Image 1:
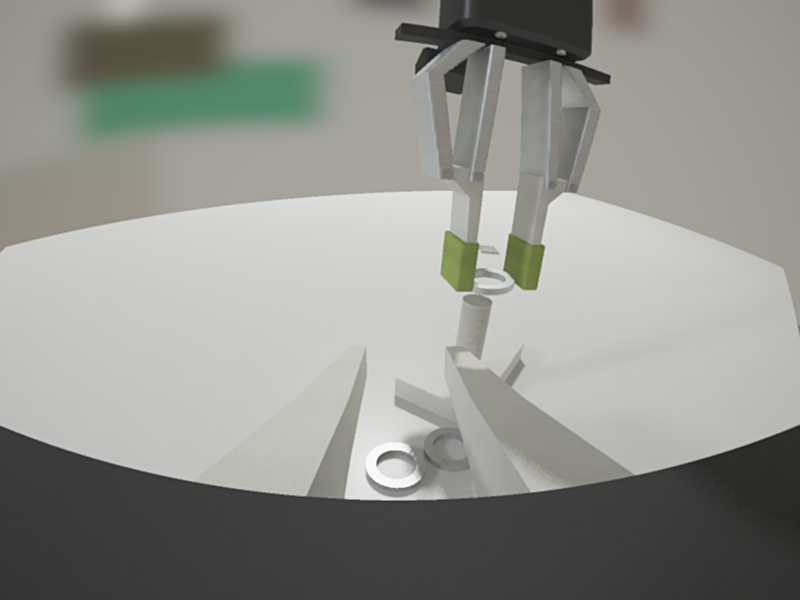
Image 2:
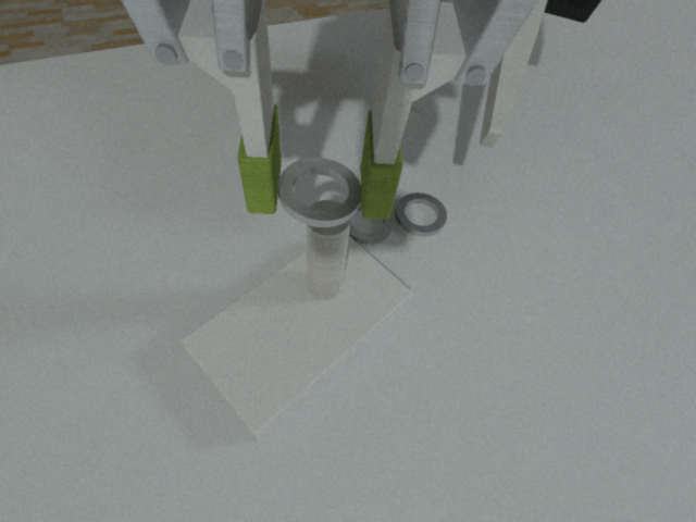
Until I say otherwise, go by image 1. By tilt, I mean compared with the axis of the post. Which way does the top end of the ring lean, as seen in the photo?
Left
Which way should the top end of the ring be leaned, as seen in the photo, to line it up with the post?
Right
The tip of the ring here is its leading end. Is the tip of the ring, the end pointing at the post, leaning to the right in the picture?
Yes
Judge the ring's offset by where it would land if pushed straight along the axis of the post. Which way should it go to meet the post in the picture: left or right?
Left
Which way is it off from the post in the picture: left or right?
Right
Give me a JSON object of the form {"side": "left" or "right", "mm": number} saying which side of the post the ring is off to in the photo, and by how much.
{"side": "right", "mm": 4}
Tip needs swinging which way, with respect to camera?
Toward the camera.
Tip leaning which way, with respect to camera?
Away from the camera.
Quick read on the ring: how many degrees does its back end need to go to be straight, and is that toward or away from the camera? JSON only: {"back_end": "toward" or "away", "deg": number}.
{"back_end": "away", "deg": 2}
